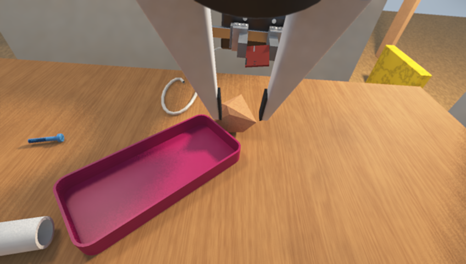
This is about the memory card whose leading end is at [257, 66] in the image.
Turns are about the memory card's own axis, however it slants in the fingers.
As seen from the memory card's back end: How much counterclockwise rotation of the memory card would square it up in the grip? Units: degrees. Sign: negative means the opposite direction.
11
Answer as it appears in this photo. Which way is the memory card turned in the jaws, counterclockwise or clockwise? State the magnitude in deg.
Counterclockwise, 11 degrees
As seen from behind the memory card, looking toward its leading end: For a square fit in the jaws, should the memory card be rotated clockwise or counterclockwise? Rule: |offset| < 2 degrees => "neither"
Counterclockwise
